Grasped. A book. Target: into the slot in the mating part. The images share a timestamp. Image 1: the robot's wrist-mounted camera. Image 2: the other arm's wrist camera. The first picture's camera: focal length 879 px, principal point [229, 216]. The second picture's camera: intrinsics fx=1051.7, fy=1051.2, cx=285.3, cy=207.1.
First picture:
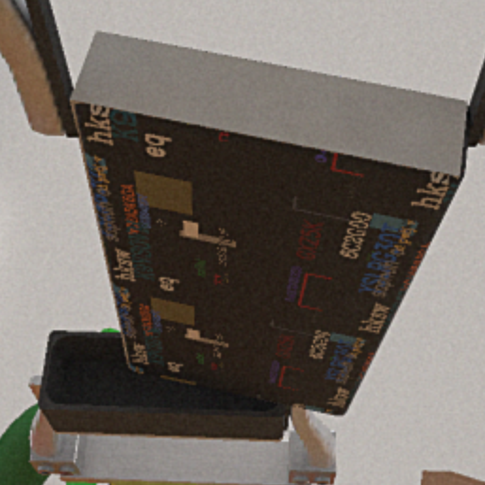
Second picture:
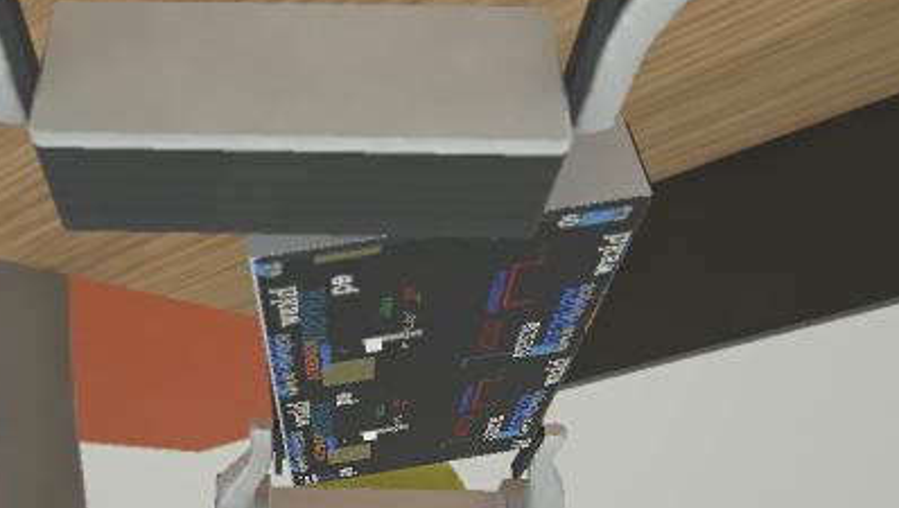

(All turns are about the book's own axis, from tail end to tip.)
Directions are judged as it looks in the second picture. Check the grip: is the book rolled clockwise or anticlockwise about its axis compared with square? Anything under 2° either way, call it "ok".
anticlockwise

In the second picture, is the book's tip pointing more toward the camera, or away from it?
toward
